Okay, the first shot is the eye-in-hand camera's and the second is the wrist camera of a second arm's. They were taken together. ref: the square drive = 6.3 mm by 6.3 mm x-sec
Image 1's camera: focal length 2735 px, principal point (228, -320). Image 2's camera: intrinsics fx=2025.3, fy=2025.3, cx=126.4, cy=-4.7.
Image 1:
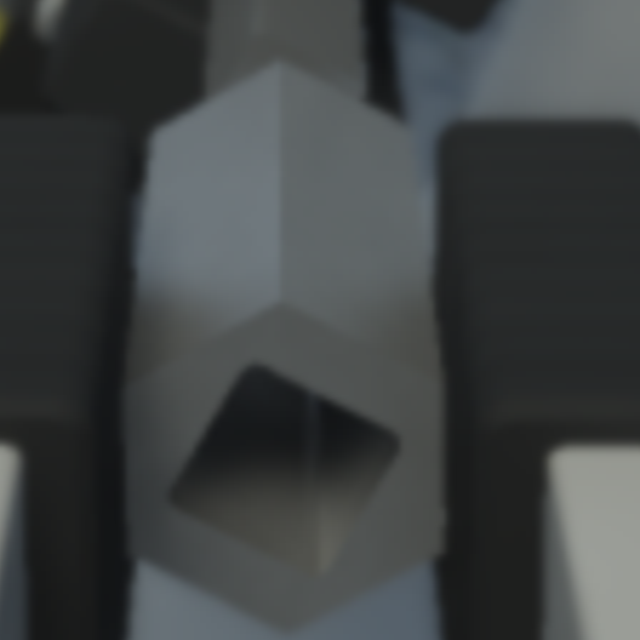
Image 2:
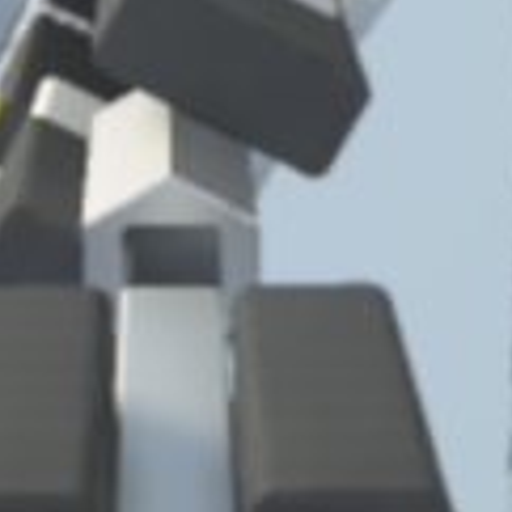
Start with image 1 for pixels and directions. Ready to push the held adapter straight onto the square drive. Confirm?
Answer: Yes. It's lined up and straight, so guide it straight on.
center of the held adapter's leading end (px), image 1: (284, 197)
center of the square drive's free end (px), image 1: (283, 110)
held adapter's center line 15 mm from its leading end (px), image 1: (284, 344)
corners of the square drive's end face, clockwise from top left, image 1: (258, 28), (369, 86), (308, 190), (198, 133)
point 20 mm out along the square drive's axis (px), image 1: (284, 282)
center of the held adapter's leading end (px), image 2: (171, 271)
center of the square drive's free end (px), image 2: (173, 335)
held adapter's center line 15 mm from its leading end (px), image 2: (170, 198)
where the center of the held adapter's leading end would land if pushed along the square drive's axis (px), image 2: (172, 335)
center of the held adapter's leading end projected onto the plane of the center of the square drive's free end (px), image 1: (284, 109)
